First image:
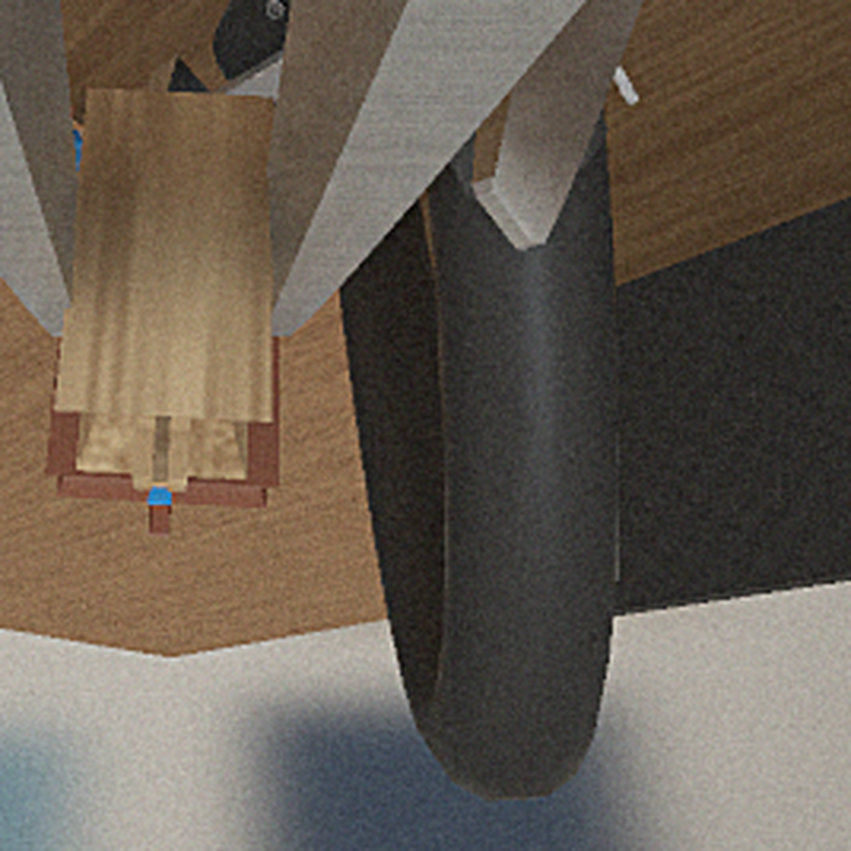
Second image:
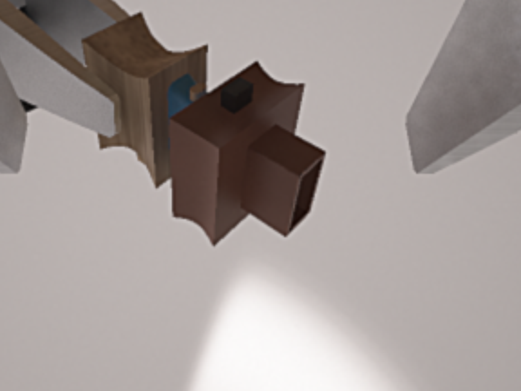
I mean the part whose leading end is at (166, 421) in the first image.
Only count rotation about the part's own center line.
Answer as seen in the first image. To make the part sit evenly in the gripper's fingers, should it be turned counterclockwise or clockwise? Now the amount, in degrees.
Counterclockwise, 3.3°
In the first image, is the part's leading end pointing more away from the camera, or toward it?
Away
